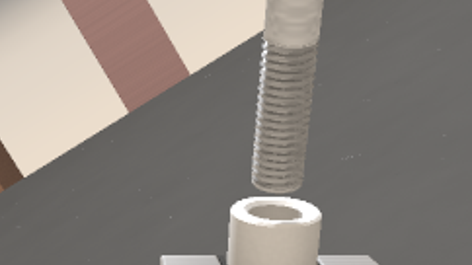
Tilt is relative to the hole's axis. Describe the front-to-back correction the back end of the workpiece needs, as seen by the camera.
Leaning away from the camera

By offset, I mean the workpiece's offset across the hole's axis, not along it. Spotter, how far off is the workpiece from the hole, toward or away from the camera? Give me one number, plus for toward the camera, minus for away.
+4.6 mm
